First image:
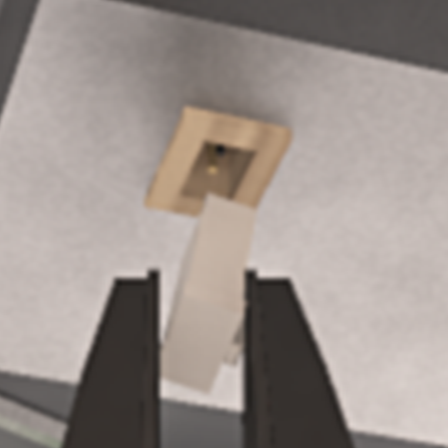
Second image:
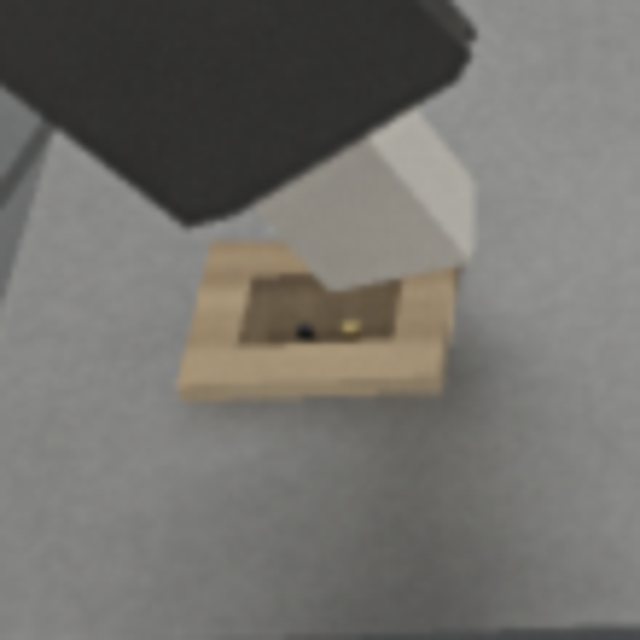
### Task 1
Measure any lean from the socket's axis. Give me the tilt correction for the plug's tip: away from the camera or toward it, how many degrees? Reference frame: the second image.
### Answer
Toward the camera, 8°
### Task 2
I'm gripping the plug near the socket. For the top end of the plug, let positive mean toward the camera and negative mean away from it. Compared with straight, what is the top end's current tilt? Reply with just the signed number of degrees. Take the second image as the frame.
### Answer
8
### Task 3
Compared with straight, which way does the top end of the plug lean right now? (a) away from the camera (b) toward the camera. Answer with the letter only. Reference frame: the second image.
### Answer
b
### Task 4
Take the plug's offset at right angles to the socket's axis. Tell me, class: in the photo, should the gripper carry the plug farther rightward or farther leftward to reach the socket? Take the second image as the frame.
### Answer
It should carry it farther leftward.
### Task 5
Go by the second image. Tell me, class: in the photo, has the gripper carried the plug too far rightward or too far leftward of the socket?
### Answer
It has carried it too far rightward.
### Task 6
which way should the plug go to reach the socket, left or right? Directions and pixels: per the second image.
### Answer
left
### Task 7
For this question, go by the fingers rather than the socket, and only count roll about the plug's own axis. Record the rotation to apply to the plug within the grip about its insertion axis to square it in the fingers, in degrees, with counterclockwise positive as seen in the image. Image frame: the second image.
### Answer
+18°
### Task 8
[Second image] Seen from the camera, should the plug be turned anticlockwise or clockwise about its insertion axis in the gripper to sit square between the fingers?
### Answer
Anticlockwise
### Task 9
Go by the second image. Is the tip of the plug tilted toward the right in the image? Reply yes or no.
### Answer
yes
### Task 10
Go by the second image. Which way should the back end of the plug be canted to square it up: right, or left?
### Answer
It should be canted right.
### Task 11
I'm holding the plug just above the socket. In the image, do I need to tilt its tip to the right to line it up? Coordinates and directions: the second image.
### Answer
No
